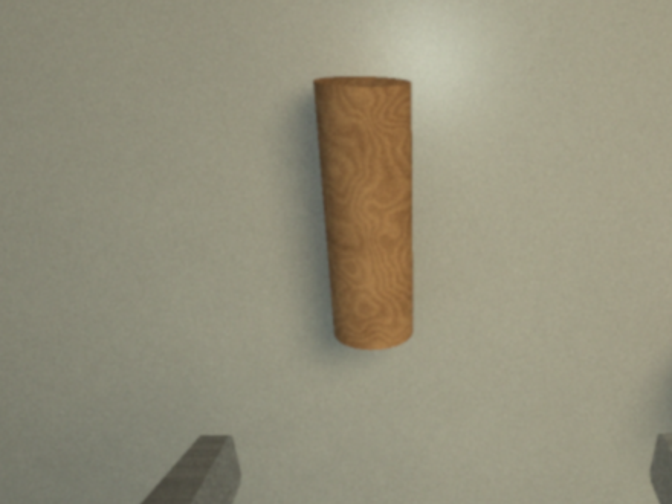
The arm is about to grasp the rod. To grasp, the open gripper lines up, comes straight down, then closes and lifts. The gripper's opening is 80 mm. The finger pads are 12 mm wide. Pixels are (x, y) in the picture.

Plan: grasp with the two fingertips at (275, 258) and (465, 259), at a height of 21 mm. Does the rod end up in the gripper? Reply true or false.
true
